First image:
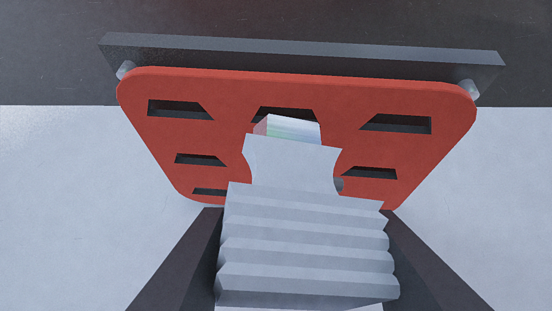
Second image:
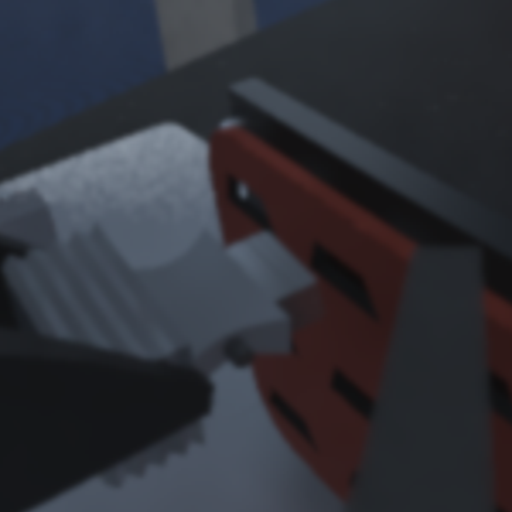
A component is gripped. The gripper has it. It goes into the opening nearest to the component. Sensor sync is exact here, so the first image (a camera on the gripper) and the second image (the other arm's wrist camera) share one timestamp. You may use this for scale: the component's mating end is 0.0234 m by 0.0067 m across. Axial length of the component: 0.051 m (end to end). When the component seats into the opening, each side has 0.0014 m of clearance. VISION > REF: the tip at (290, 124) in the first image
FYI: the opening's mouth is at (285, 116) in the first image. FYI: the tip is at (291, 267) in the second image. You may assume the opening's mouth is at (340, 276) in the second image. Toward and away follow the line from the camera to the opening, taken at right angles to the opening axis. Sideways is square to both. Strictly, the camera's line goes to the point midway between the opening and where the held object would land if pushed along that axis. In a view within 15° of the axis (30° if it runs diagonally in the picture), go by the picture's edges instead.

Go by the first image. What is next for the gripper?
Tilt the component's tail end 4° left, pivoting on its tip. Turn it 13° counterclockwise, as seen from its tail end. Shift the component 2.0 mm left and 8.4 mm farther from the camera. Then slide it straight in.
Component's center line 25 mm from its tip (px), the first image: (292, 193)
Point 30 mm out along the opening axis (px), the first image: (279, 187)
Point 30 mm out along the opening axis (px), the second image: (209, 333)
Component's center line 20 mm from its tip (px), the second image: (202, 309)
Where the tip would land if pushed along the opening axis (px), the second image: (341, 246)
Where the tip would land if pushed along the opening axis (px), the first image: (292, 100)
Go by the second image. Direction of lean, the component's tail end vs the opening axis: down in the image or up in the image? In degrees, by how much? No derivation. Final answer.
2° down
